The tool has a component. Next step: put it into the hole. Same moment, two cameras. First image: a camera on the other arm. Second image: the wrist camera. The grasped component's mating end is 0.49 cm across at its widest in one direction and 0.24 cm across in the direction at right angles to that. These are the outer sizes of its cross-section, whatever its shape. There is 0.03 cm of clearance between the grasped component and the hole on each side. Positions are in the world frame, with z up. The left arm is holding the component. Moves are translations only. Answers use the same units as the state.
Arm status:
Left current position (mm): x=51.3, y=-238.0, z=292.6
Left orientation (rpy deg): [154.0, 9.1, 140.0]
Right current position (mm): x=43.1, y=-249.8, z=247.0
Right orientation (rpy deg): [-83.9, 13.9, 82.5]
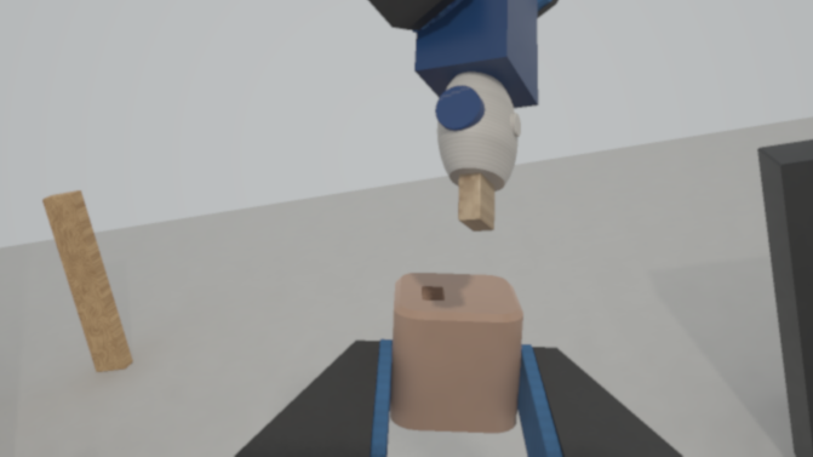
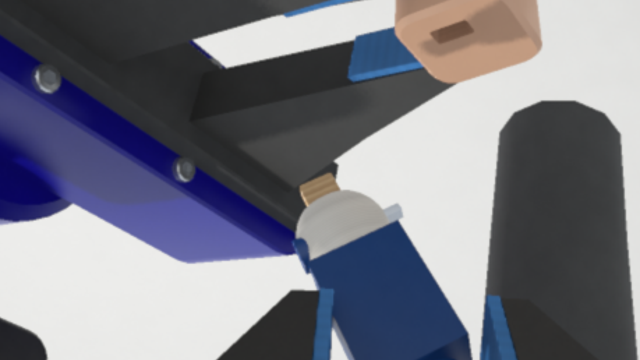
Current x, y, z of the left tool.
x=51.3, y=-238.0, z=292.6
